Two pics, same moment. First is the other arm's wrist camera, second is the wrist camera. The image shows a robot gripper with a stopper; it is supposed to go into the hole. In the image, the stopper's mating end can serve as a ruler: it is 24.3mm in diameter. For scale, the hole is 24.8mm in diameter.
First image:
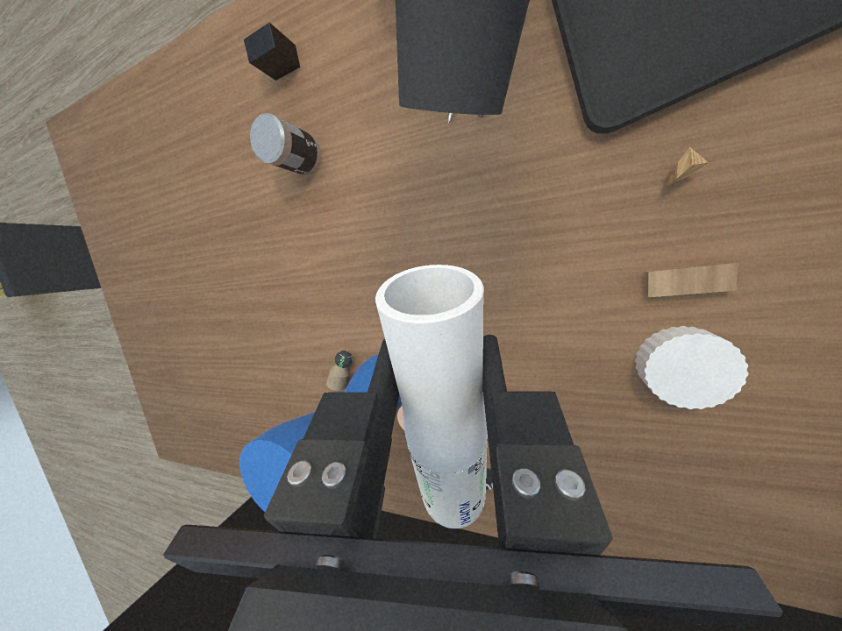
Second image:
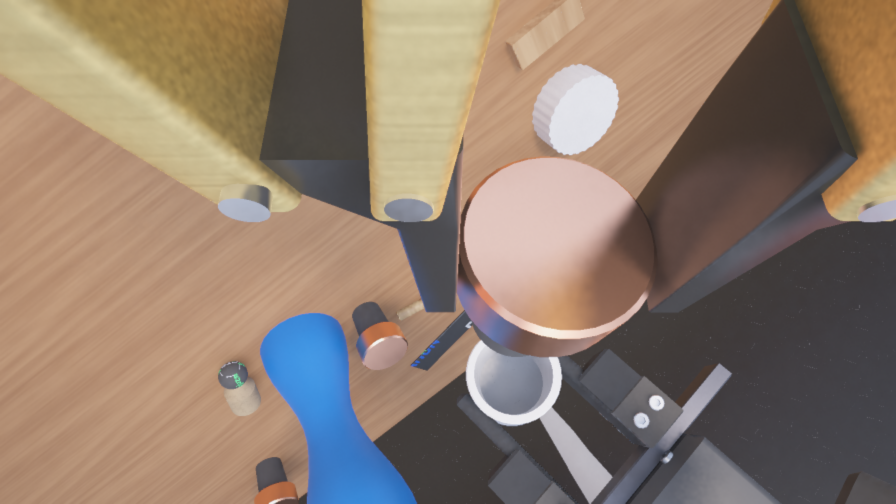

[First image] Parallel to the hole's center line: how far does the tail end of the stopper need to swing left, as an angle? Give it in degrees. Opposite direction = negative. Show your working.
Leading end at [450, 109]
10 mm back along its center line: [456, 45]
If it were straight, that would be at [447, 45]
The difference has a component of 9.6 px right
At about 5.27 px/mm, that's 9.6 / 5.27 = 1.8 mm
Its tail end leans asin(1.8 / 10) = 10° that way, so its leading end points left
Answer: 10
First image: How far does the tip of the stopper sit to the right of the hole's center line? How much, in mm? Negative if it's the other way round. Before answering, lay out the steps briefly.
Leading end at [450, 109], hole at [428, 288]
Gap along the axis ≈ 39.3 mm
Pushed straight in, it lands at [458, 272]
Its miss has a component of 30.9 px right
Scale that way ≈ 3.51 px/mm
Offset = 30.9 / 3.51 = 8.8 mm
Answer: 8.8
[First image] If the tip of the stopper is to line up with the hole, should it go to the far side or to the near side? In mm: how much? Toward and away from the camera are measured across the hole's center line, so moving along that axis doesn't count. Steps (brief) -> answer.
Leading end at [450, 109], hole at [428, 288]
Gap along the axis ≈ 39.3 mm
Pushed straight in, it lands at [458, 272]
Its miss has a component of 13.2 px to the far side
Scale that way ≈ 1.71 px/mm
Offset = 13.2 / 1.71 = 7.7 mm
Answer: near side, 7.7 mm
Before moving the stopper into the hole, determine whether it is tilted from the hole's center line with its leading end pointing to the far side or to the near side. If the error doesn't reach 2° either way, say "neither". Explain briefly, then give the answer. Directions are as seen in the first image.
If it were straight, the stopper would be seen about 90° from end-on
It's seen about 87° from end-on
Its tail end leans 90 - 87 = 3° to the near side, so its leading end points to the far side
Answer: far side
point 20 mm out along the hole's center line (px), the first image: [419, 215]
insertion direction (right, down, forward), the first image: [0.12, 0.80, 0.58]
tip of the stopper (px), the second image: [513, 313]
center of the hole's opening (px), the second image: [513, 373]
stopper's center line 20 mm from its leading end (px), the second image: [530, 284]
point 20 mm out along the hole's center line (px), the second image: [514, 368]
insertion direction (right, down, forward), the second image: [0.11, 0.31, 0.94]
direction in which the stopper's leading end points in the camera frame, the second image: [-0.06, 0.41, 0.91]
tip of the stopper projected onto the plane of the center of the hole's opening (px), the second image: [511, 336]
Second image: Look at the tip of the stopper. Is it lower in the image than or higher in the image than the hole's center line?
higher
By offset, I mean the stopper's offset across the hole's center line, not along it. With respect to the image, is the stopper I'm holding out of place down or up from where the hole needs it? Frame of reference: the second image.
up
